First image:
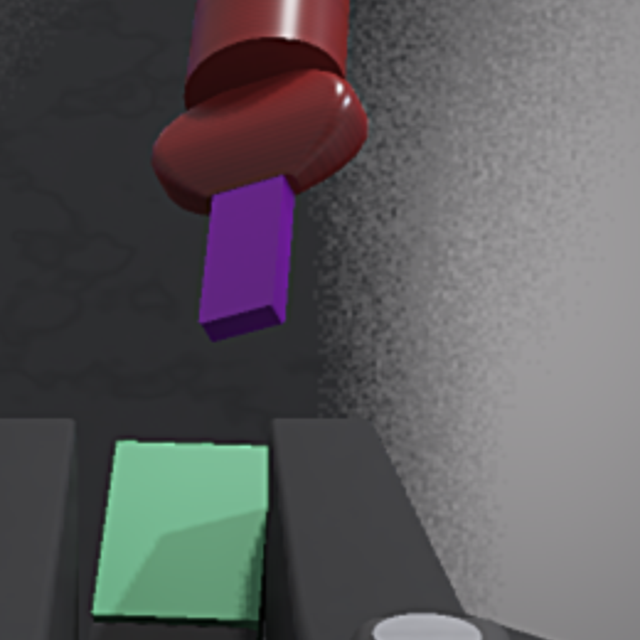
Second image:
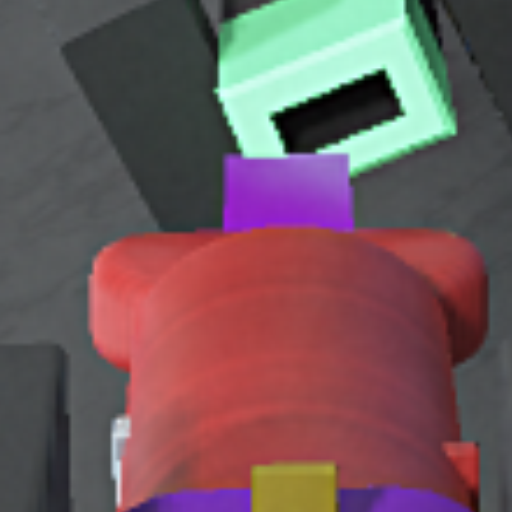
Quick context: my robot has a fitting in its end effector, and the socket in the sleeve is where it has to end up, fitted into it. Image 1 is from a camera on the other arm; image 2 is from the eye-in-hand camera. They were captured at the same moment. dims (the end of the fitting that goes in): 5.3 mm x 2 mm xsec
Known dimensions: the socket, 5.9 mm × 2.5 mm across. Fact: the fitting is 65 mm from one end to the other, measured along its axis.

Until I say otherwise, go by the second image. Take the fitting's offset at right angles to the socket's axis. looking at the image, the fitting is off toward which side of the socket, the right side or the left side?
the left side
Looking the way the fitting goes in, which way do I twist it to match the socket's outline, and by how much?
Counterclockwise, 22°
